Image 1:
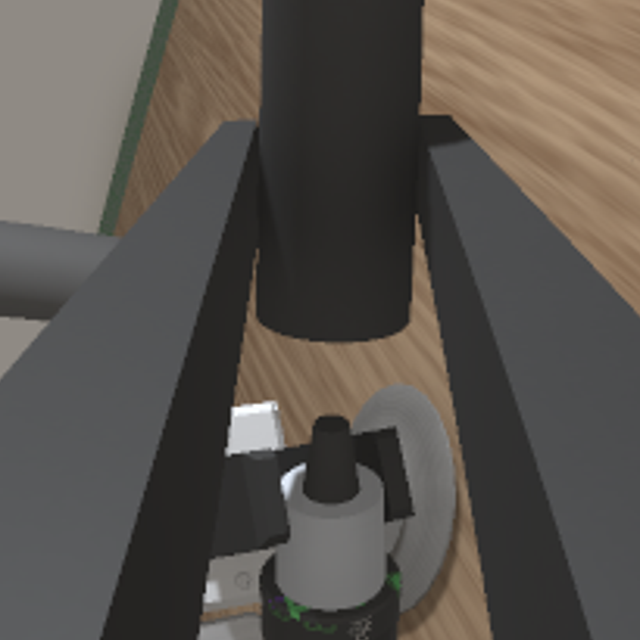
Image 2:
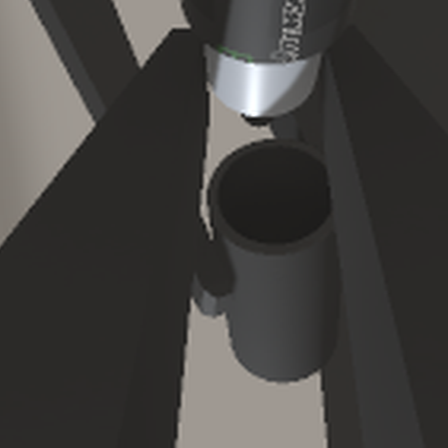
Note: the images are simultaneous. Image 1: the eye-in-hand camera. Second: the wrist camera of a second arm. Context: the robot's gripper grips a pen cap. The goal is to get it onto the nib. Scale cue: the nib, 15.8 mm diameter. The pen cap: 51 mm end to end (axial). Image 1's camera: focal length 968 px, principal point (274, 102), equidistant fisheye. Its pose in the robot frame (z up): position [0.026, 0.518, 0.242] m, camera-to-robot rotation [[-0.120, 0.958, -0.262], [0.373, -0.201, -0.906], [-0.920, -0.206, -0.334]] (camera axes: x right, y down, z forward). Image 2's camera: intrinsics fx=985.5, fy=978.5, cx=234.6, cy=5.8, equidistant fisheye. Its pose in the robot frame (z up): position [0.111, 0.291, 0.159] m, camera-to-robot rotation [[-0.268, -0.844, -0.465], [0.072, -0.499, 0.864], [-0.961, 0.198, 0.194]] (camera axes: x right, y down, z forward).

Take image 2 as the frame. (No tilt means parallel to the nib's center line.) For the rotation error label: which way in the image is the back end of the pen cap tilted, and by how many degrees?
Right, 5°

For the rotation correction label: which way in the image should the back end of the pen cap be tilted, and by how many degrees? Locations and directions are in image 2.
Left, 5°

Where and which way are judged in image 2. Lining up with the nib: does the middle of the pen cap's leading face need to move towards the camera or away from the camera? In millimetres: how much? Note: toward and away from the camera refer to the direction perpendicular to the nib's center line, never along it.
6.3 mm away

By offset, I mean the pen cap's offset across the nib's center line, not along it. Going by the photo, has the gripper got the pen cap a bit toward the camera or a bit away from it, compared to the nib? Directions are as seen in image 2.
A bit toward the camera, 6.3 mm.

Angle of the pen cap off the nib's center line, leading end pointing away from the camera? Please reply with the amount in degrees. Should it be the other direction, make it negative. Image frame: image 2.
5

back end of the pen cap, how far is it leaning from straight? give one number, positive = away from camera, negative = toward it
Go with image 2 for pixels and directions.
-5°
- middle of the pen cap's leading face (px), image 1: (333, 317)
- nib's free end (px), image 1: (331, 423)
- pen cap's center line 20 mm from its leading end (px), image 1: (338, 171)
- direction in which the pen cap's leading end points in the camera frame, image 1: [-0.02, 1.00, 0.10]
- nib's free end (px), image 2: (258, 112)
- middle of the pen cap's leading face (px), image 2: (276, 193)
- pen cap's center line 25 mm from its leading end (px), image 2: (280, 271)
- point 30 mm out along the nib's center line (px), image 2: (251, 205)
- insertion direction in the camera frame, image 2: [0.02, -0.61, -0.79]
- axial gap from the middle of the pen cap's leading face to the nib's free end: 12.2 mm
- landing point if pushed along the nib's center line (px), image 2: (281, 154)
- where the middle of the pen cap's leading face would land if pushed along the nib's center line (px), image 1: (332, 396)
